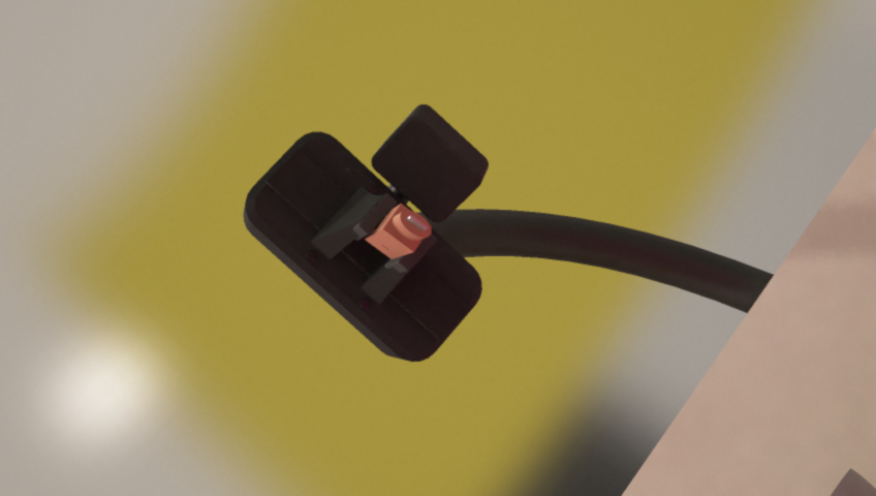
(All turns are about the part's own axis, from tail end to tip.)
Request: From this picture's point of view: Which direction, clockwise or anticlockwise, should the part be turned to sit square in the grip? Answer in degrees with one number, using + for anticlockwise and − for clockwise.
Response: -6
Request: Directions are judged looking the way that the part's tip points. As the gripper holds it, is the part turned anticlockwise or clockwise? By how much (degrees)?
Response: Clockwise, 6 deg
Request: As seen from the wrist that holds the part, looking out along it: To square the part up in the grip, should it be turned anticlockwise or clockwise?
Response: Anticlockwise
